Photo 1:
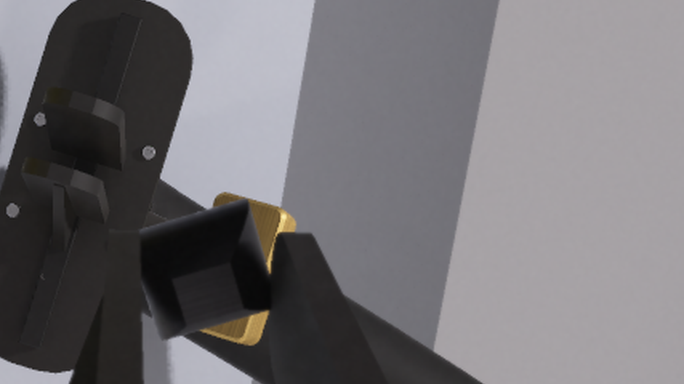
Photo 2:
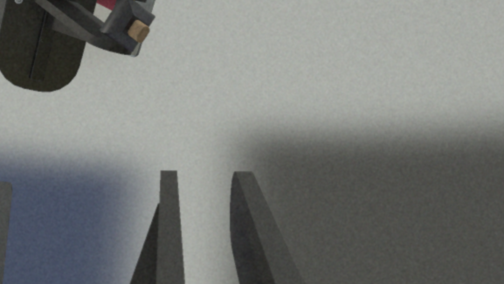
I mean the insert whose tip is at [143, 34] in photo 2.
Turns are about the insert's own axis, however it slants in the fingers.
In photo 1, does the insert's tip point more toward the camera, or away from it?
away
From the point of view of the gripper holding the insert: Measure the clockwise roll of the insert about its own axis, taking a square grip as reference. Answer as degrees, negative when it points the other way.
-18
